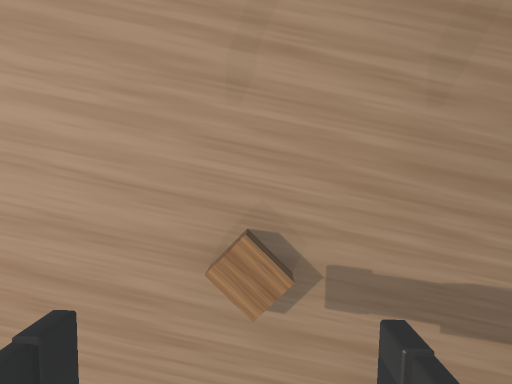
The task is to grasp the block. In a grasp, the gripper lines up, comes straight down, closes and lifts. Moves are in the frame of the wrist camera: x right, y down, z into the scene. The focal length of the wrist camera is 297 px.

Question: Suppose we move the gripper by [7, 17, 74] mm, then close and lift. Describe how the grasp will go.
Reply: It slips out as the fingers close.

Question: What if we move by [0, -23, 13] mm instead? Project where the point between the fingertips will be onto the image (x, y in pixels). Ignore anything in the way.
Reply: [230, 262]

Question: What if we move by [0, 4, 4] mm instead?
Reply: [227, 359]
